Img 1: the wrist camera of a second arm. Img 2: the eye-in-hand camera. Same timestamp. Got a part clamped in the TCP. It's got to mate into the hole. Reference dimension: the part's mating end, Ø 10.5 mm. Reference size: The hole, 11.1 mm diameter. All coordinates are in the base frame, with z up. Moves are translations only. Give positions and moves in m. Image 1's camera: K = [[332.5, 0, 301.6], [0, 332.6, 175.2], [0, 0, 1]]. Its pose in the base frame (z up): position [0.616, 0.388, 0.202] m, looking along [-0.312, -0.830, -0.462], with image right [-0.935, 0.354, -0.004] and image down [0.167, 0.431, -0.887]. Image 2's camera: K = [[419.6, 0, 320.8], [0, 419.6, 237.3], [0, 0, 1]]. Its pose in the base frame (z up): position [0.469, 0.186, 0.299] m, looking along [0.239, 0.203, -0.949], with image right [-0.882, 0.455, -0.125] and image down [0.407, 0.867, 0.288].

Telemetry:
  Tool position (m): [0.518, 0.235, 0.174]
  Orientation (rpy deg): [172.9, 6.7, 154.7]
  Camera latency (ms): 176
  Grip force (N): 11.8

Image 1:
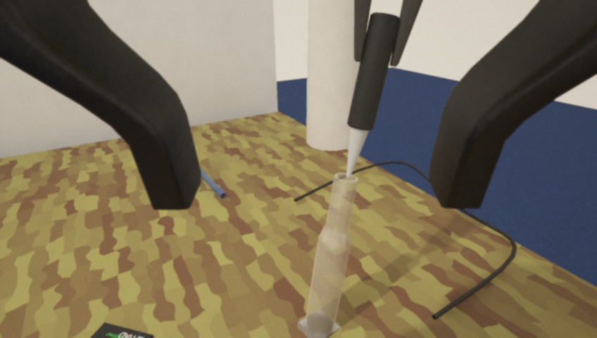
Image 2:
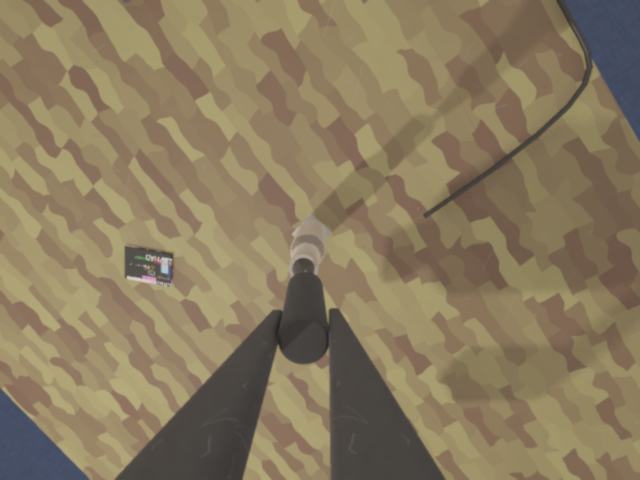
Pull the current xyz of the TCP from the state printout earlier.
[0.518, 0.235, 0.174]
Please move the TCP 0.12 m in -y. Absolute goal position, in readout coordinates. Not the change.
[0.518, 0.115, 0.174]
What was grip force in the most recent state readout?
11.8 N
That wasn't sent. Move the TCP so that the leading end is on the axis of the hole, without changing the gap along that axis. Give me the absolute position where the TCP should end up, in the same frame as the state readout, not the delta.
[0.518, 0.233, 0.174]
